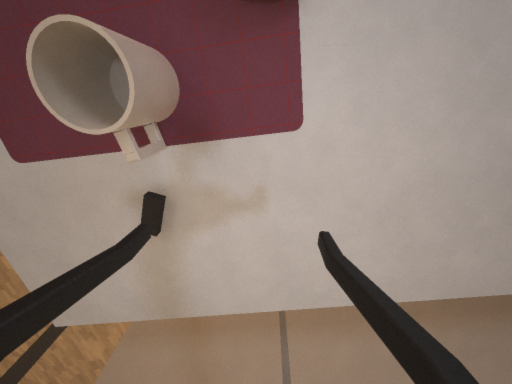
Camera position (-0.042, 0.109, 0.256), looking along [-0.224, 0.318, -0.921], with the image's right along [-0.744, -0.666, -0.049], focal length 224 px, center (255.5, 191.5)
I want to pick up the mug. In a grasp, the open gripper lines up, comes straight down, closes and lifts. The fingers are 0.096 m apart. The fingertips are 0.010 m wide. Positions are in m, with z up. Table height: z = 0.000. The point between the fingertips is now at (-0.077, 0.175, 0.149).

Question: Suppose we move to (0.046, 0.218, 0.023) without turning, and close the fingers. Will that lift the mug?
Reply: Yes.

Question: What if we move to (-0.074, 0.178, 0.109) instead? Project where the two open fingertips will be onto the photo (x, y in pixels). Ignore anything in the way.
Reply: (171, 201) and (301, 206)

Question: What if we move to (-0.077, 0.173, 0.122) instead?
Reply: (170, 207) and (312, 212)
